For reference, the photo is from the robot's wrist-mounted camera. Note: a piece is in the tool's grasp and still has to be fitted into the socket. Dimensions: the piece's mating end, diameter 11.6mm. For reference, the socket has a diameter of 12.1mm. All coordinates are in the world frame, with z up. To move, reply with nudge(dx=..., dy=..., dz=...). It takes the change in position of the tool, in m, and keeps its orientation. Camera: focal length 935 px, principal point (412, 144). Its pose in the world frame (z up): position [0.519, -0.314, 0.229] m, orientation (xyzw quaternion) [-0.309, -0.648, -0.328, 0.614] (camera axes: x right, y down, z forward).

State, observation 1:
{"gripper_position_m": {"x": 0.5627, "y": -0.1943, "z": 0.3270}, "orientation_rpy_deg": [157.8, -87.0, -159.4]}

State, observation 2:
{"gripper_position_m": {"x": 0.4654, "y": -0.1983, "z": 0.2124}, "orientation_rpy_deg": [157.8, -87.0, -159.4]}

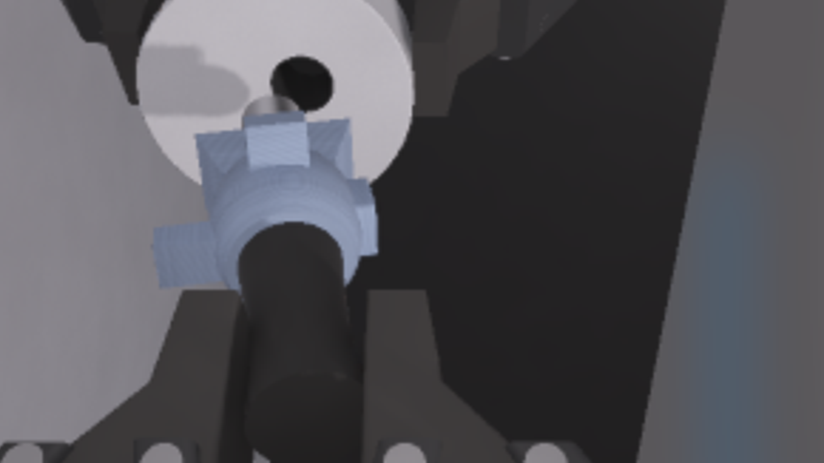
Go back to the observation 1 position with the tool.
nudge(dx=0.0973, dy=0.0040, dz=0.1146)
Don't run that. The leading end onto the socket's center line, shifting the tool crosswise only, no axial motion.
nudge(dx=-0.0013, dy=-0.0026, dz=0.0049)
